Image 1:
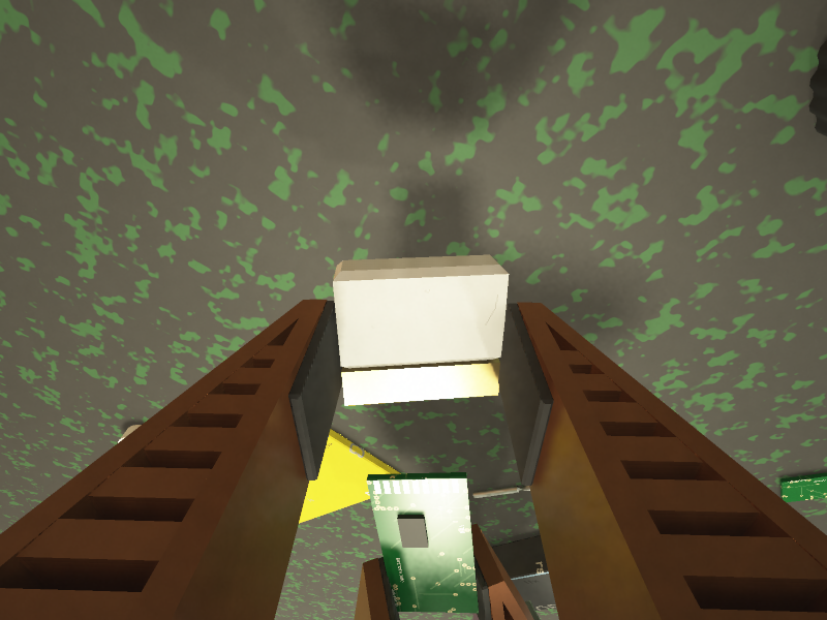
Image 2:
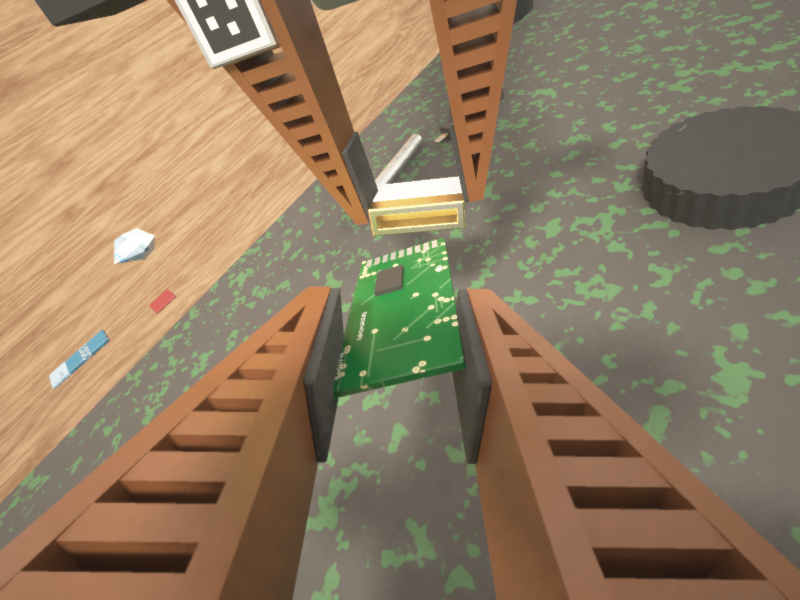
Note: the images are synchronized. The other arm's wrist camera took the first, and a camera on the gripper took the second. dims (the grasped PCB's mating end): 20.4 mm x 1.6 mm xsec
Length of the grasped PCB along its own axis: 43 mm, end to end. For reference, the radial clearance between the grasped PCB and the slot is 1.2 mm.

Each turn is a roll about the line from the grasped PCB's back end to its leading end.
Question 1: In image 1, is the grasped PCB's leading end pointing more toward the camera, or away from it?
toward
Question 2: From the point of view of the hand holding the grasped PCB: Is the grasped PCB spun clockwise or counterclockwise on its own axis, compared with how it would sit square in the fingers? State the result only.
counterclockwise
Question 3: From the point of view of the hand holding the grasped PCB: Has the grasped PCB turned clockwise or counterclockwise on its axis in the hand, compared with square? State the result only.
counterclockwise
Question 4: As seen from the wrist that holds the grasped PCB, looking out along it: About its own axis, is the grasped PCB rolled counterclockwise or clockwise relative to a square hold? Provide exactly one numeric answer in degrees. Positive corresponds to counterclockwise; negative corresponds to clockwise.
20
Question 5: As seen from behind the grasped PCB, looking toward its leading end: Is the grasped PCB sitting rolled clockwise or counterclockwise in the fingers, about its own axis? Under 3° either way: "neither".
counterclockwise
